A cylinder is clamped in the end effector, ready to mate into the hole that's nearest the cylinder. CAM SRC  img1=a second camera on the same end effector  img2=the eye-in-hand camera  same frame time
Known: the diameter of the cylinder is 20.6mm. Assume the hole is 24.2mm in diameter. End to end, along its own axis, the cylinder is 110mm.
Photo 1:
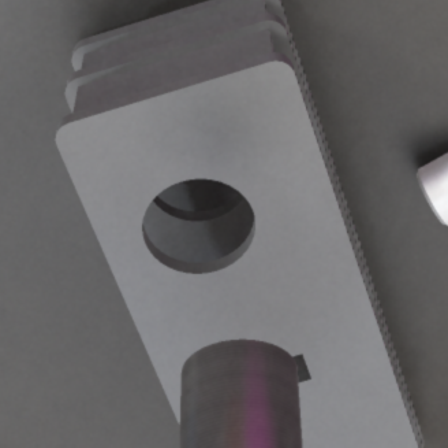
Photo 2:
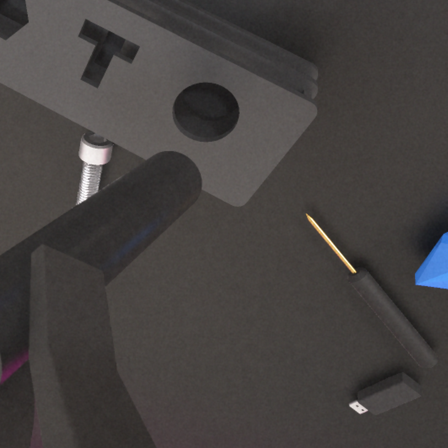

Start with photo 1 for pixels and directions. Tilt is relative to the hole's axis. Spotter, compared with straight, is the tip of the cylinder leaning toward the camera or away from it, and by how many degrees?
Toward the camera, 16.0°

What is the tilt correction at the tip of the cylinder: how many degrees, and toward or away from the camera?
16.0° away from the camera

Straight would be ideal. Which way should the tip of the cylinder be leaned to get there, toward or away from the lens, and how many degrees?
Away from the lens, 16.0°

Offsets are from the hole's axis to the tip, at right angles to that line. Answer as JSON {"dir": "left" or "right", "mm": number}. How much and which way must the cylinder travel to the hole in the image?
{"dir": "left", "mm": 6.6}

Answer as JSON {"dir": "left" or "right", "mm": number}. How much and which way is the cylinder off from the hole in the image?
{"dir": "right", "mm": 6.6}

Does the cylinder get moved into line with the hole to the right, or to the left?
left
